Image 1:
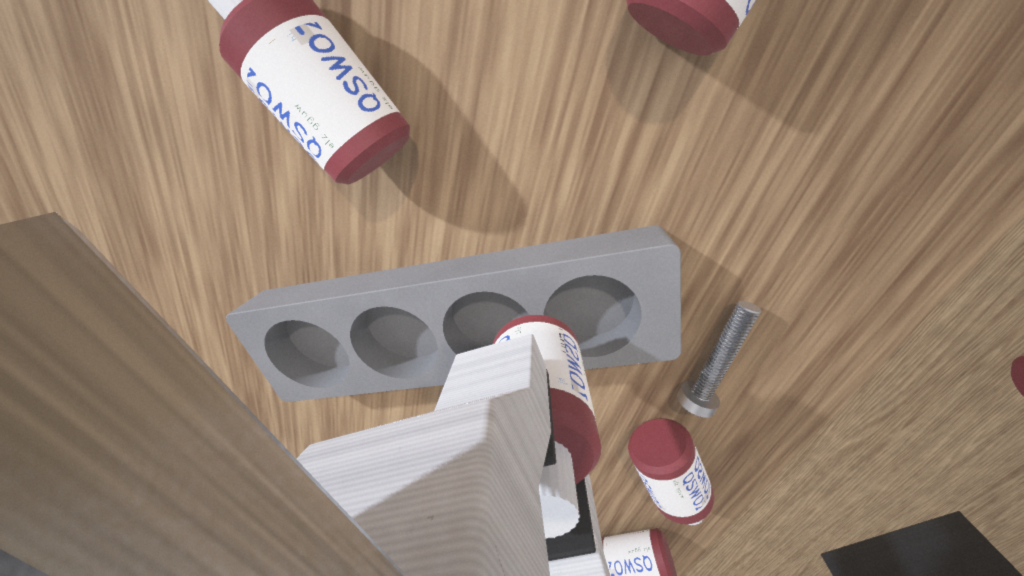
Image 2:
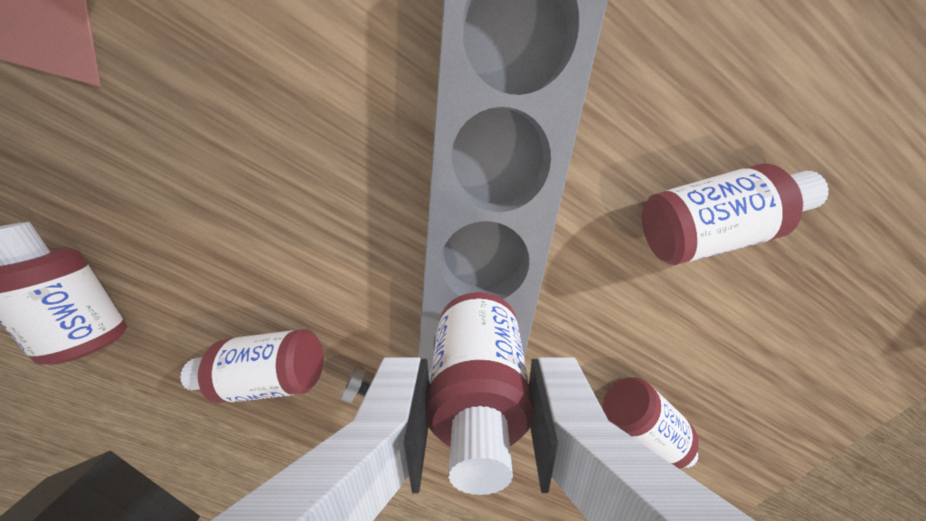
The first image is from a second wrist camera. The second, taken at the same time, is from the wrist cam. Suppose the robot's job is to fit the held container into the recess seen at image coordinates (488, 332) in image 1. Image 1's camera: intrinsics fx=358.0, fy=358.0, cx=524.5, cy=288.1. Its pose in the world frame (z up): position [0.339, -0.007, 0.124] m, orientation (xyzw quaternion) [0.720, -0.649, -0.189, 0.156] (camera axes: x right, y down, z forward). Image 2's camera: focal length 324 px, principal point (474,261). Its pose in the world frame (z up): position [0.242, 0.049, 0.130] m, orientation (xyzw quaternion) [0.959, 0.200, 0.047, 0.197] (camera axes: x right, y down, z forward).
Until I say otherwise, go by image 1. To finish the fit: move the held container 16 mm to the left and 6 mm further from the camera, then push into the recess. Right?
No. Swing the held container's rear end 4° to the left, pivoting on its leading end. Then make that move, and slide it straight in.
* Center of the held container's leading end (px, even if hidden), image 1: (535,347)
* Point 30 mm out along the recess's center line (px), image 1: (471,394)
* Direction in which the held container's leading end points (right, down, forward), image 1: [0.00, -0.46, 0.89]
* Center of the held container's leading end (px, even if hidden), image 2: (478,321)
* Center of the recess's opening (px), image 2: (485,264)
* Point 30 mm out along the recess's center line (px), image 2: (489,307)
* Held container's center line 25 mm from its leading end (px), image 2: (478,376)
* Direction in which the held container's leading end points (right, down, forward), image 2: [0.00, -0.46, 0.89]
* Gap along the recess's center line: 11 mm
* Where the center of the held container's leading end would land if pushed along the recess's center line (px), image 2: (477,304)
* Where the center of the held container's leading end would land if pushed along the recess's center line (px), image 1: (536,327)
